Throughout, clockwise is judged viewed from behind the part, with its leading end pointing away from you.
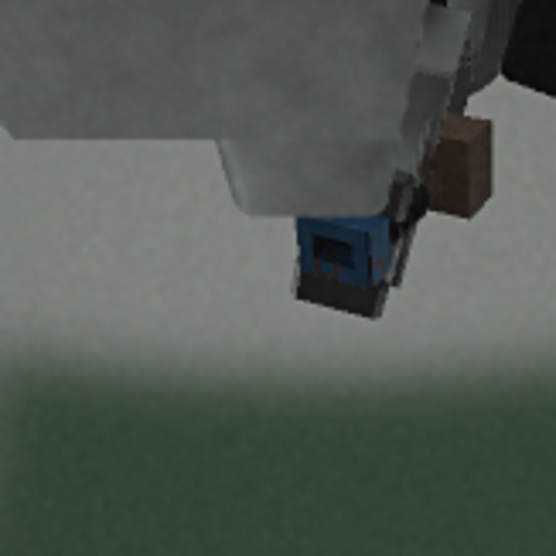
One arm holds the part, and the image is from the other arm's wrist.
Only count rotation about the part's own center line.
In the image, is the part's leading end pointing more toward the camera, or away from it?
Toward

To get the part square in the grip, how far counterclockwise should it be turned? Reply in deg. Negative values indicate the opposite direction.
16

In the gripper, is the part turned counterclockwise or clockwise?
Clockwise
